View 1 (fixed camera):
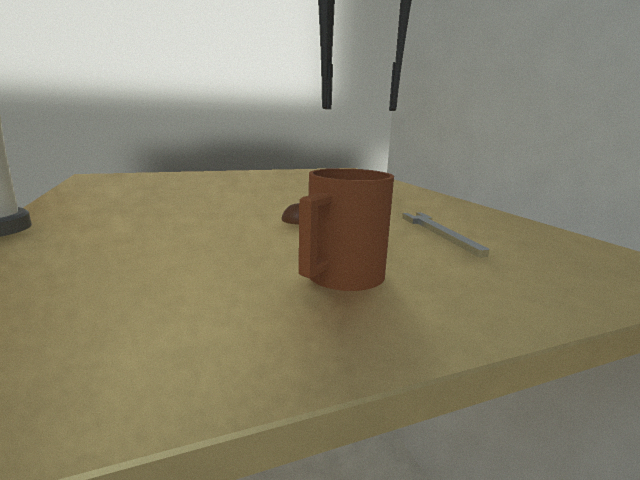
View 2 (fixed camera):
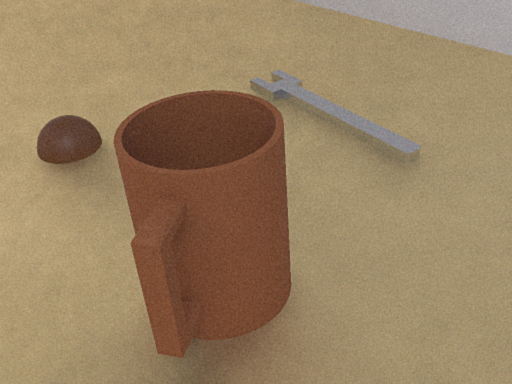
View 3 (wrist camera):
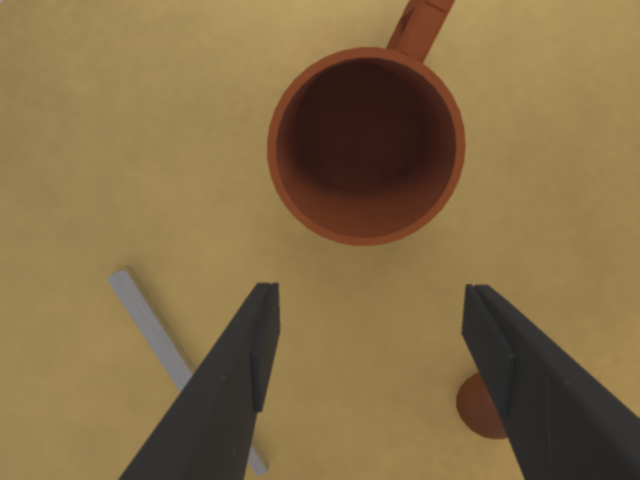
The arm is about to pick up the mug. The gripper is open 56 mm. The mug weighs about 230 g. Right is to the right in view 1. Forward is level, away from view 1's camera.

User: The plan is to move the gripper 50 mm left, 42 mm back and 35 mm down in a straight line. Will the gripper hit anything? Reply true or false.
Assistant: false
